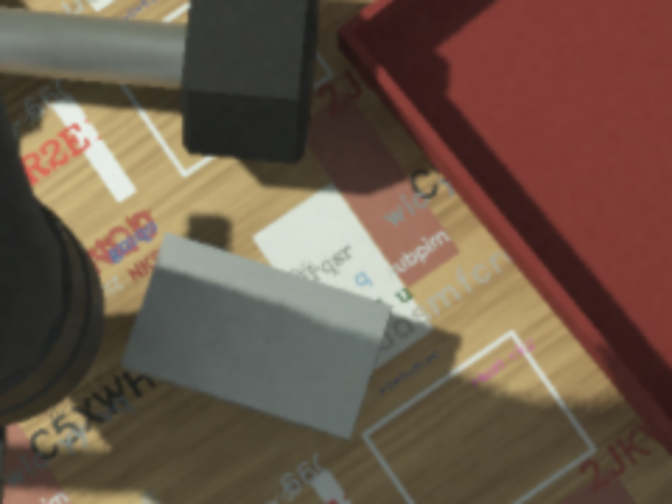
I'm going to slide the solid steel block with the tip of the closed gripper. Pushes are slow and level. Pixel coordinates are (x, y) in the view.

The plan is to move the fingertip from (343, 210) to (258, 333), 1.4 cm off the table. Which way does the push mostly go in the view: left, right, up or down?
down

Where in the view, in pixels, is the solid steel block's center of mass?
(258, 338)

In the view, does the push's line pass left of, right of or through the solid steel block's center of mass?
Through it

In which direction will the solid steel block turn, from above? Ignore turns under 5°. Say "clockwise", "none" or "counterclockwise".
none
